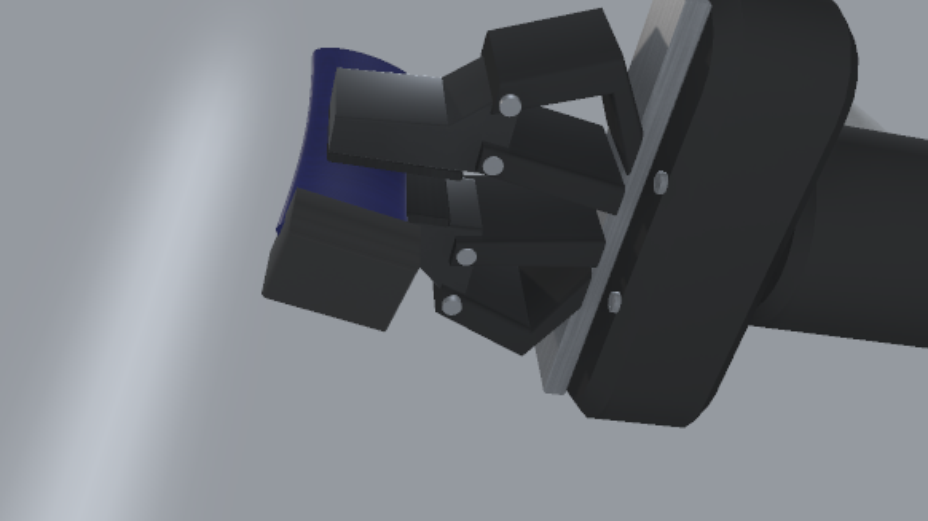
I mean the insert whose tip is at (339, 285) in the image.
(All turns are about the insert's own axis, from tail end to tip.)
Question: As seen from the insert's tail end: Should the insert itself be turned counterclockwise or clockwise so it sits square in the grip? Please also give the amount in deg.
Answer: 9.5° clockwise
